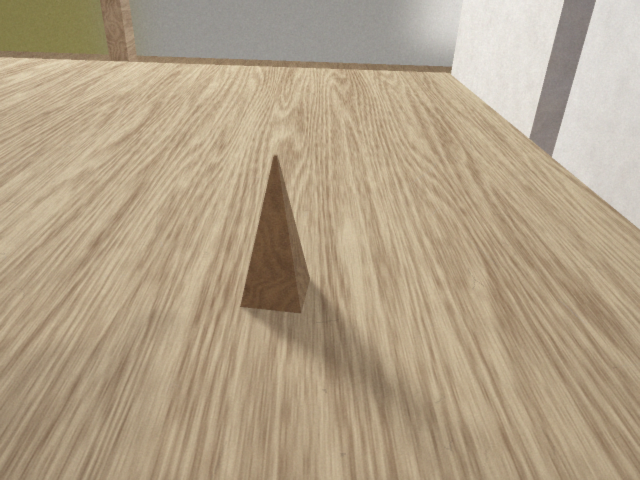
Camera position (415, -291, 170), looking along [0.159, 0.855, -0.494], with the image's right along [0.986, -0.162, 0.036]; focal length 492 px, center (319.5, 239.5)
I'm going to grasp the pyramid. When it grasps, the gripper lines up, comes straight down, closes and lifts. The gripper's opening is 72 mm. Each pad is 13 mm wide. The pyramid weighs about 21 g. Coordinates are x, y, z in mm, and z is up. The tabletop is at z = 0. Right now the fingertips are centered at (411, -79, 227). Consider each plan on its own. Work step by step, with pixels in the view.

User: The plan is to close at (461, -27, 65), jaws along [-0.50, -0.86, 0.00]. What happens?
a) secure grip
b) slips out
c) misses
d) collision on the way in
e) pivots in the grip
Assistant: Open fingertips: (292, 192) and (338, 150)
Their height above the table: 65 mm
Way in: a finger hits the pyramid at (278, 166).
Answer: d

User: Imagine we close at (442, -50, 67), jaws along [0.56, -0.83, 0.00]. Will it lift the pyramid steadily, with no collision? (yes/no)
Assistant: Open fingertips: (249, 162) and (337, 204)
Their height above the table: 67 mm
Way in: clear.
The fingers overlap it by 11 mm from their tips.
They meet a corner or a slope.
That's too steep for friction to hold.
Answer: no

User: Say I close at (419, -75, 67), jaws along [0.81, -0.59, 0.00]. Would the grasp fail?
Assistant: Open fingertips: (189, 187) and (315, 220)
Their height above the table: 67 mm
Way in: clear.
Between the pads: nothing. They close 13 mm to the side of it.
Answer: Yes
